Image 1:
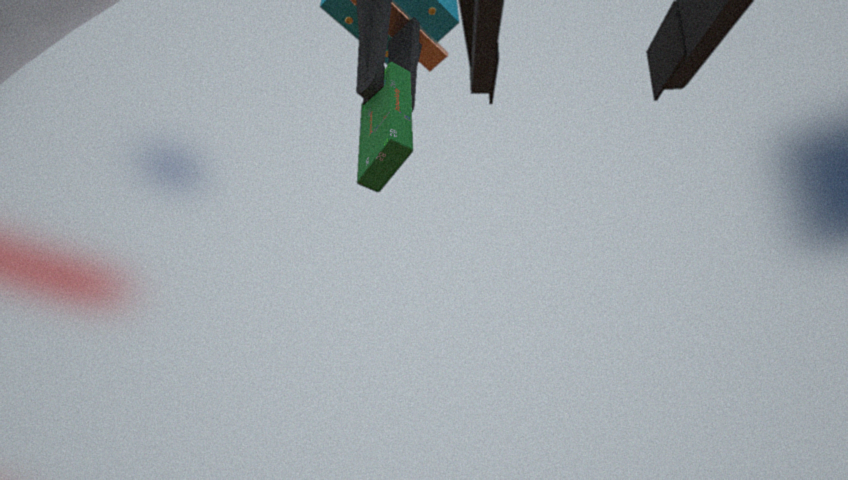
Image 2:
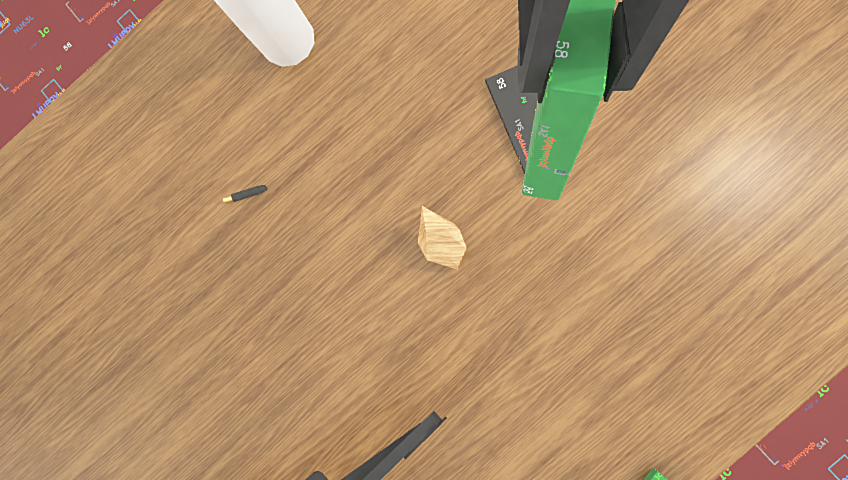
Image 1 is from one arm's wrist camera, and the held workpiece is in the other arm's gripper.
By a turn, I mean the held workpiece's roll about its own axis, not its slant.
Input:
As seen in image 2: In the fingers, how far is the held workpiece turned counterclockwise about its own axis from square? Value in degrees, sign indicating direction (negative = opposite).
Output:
-11.9
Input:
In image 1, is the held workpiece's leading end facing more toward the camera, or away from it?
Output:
toward
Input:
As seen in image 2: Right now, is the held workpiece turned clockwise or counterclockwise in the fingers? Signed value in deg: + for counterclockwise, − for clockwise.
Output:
-11.9
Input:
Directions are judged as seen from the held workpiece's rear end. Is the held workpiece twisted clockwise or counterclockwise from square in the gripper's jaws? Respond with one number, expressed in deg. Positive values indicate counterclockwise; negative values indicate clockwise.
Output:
-11.9
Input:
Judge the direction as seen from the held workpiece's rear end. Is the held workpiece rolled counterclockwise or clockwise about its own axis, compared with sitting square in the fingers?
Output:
clockwise
